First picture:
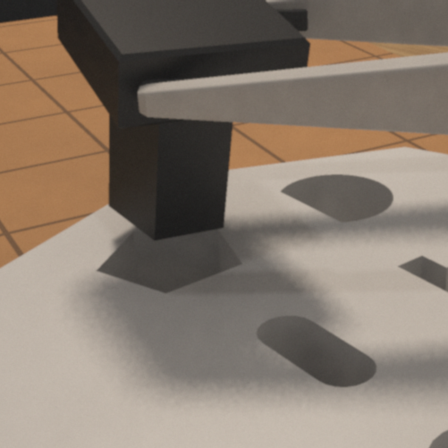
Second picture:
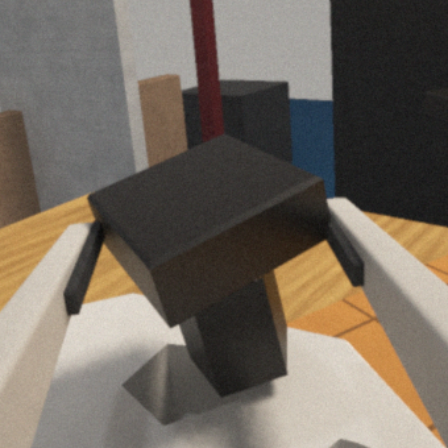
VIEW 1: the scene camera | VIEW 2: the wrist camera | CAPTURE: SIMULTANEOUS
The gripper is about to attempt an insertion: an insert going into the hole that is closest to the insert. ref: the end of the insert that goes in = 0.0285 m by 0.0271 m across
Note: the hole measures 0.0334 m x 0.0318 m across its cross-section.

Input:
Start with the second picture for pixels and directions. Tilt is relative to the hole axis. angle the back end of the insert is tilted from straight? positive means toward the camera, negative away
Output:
+8°

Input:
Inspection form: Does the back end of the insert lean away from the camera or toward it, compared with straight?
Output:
The back end leans 8° toward the camera.

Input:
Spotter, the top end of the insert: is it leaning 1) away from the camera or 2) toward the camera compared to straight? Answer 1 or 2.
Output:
2

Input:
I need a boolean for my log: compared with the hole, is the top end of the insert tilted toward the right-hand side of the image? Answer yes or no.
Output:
no

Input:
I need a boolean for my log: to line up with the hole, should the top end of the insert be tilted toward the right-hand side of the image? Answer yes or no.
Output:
yes

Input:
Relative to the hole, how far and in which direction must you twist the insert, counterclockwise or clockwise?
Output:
Twist it 11° counterclockwise.

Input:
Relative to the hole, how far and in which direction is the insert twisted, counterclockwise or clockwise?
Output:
It's twisted 11° clockwise.

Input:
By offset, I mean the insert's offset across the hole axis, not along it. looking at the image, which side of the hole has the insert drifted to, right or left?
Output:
right

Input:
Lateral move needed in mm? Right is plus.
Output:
-16.1 mm

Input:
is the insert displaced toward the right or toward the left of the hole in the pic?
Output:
toward the right
